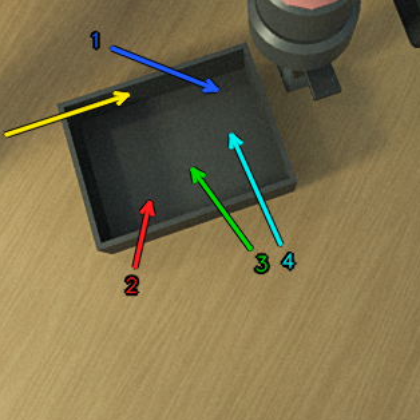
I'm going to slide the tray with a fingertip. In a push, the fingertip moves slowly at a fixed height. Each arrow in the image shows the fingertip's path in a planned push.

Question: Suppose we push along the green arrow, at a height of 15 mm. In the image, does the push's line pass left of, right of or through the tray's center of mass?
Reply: Through it

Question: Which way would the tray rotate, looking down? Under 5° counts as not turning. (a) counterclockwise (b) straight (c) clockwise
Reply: b
